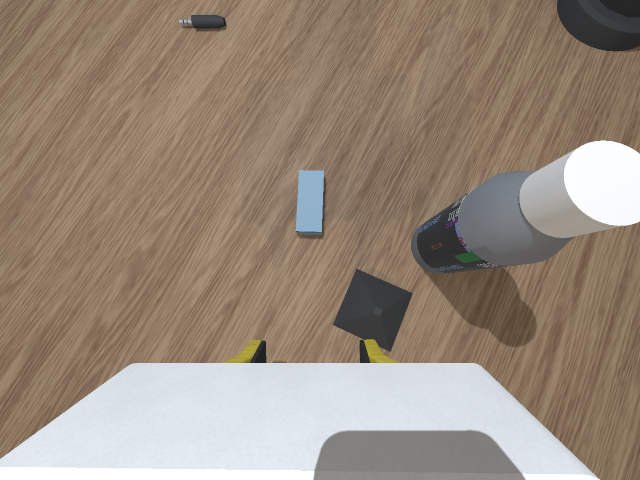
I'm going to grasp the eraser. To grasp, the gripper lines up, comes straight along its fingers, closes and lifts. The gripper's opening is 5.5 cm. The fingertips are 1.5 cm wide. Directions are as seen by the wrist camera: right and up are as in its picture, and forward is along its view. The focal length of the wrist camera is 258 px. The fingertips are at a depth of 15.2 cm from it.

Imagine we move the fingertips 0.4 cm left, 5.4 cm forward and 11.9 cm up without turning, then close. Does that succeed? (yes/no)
no

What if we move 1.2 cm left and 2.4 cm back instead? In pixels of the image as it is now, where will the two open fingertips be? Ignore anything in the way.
[232, 372] and [342, 372]

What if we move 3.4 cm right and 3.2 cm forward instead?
[322, 332] and [400, 332]
